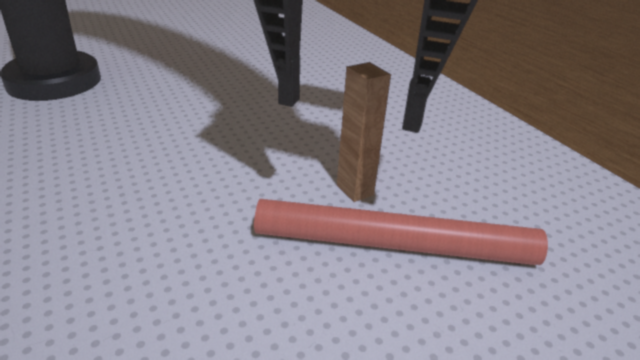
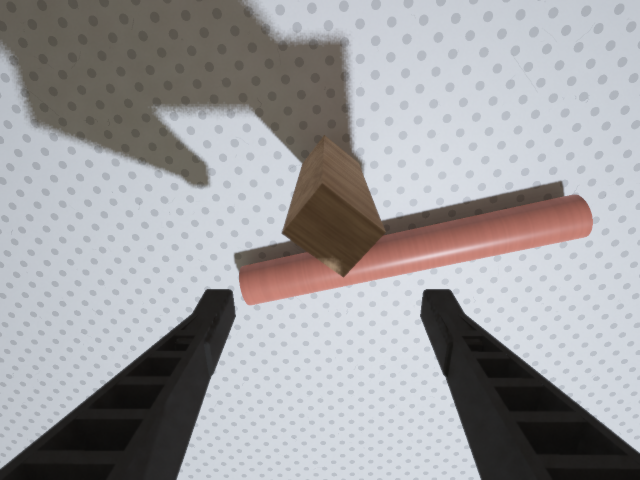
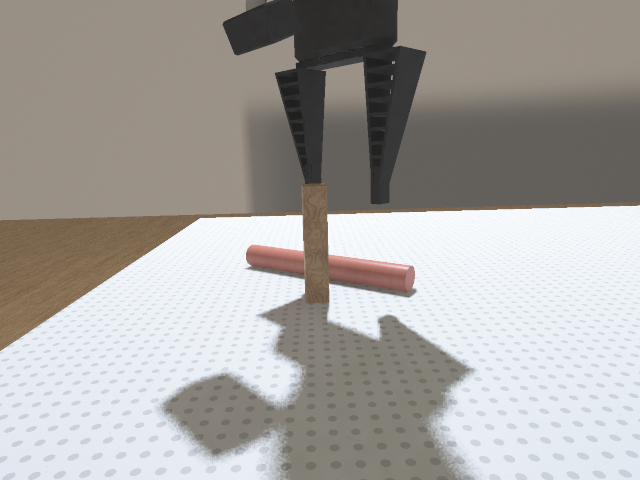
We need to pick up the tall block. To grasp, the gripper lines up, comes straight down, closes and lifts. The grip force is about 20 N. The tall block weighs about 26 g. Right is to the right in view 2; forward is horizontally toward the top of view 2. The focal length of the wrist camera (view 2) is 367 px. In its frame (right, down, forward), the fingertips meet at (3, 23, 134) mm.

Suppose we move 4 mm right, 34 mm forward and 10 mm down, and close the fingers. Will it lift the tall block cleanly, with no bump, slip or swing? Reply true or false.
true

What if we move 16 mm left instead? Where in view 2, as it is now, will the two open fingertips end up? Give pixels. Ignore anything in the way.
(191, 303) and (377, 303)

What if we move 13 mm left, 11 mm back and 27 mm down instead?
(222, 289) and (374, 289)

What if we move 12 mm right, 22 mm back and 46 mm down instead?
(283, 290) and (418, 290)

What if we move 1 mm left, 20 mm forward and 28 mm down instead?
(242, 226) and (407, 225)

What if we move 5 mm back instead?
(236, 315) and (419, 315)

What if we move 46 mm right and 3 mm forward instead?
(361, 298) and (551, 298)

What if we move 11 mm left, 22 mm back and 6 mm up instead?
(208, 361) and (389, 362)

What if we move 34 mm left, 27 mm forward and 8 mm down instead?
(138, 225) and (328, 224)
